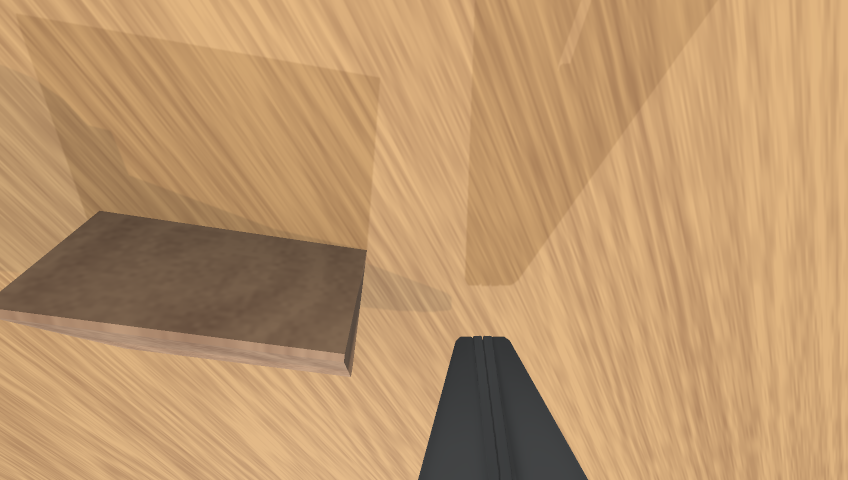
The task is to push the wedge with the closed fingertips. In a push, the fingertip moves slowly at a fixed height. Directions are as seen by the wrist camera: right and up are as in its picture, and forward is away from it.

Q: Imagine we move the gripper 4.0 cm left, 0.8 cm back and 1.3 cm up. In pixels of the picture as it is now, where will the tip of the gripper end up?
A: (298, 290)

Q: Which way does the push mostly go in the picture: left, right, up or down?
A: left

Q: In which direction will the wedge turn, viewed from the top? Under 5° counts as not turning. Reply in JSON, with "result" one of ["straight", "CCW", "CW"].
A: {"result": "CCW"}
